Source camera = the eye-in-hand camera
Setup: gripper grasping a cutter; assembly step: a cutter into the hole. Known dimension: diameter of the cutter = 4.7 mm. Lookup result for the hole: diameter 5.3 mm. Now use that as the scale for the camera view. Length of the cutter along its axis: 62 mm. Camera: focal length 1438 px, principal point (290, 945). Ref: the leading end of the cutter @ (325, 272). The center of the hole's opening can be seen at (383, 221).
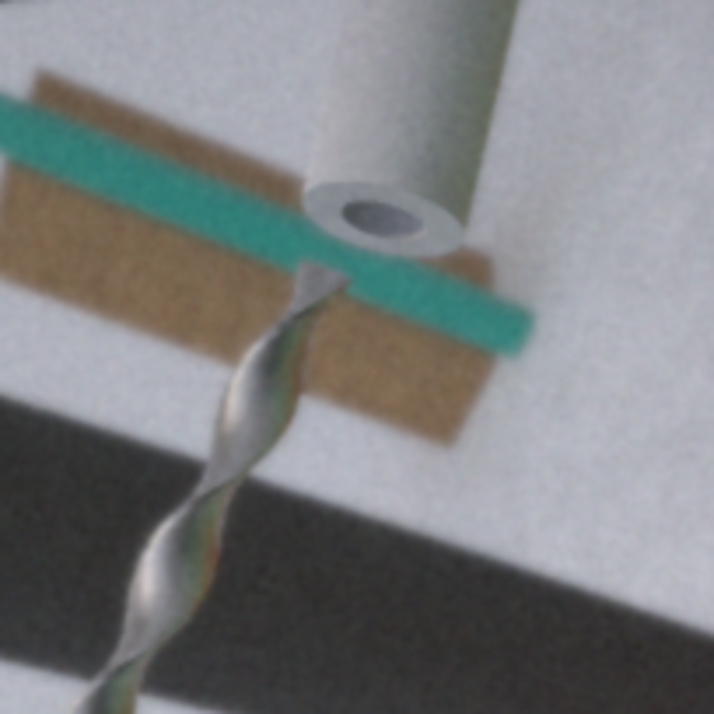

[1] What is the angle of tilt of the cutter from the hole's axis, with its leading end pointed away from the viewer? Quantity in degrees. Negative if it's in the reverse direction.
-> -3
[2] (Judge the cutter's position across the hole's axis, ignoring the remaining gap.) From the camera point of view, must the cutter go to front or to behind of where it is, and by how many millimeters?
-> To front, 1.2 mm
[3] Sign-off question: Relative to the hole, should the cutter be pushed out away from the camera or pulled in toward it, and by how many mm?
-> In toward the camera, 1.2 mm
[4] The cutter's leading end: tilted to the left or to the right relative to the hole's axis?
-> Right
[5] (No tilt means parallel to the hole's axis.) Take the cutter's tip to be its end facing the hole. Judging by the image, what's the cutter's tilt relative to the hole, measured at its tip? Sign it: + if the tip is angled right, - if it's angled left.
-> 15°
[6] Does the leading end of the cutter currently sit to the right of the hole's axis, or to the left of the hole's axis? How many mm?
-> 2.8 mm left
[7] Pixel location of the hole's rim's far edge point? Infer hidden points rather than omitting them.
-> (378, 237)
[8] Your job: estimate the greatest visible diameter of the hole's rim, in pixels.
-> 87
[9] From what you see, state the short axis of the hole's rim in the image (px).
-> 34
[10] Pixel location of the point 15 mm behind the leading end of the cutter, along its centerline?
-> (213, 495)
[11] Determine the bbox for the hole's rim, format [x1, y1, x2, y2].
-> [340, 201, 425, 240]
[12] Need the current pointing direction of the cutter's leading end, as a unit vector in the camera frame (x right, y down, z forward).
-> [0.47, -0.87, -0.14]
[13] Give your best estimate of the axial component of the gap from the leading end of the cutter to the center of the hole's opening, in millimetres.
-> 3.3
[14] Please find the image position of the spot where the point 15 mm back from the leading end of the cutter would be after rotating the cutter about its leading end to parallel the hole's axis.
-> (271, 515)
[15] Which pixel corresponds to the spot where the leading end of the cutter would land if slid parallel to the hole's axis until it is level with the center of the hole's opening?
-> (337, 217)
